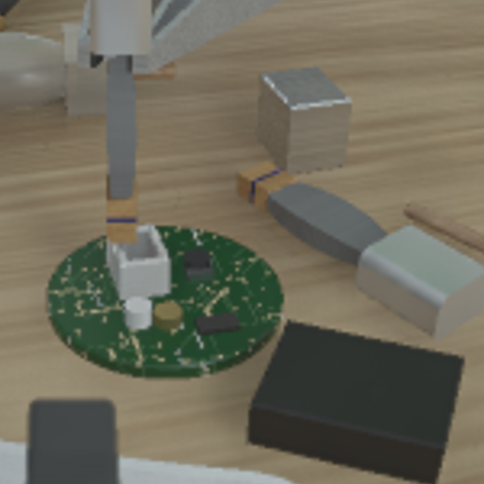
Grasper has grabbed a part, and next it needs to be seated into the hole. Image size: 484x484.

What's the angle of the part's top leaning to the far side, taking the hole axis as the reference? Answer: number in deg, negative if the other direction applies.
0

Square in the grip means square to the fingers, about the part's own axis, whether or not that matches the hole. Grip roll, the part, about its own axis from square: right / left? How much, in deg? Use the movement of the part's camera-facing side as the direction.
Hard to tell from this view: somewhere between 7° right and 37° right. I'd look again from closer, or from another side.

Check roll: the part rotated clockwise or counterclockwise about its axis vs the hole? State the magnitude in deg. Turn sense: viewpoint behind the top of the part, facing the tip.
Hard to tell from this view: probably between 20° clockwise and 10° counterclockwise. A closer look or another angle would help.

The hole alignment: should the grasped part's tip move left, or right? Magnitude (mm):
3.4 mm right

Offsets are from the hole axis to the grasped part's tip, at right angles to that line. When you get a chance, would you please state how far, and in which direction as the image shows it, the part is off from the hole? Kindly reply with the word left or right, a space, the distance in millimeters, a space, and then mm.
left 3.4 mm
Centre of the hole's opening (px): (137, 243)
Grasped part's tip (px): (121, 230)
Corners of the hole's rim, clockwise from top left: (116, 232), (147, 228), (159, 255), (127, 259)
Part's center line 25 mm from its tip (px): (121, 130)
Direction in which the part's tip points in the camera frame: [0.03, 0.88, 0.47]
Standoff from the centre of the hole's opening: 4.1 mm
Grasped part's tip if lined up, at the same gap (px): (137, 228)
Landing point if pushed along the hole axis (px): (122, 246)
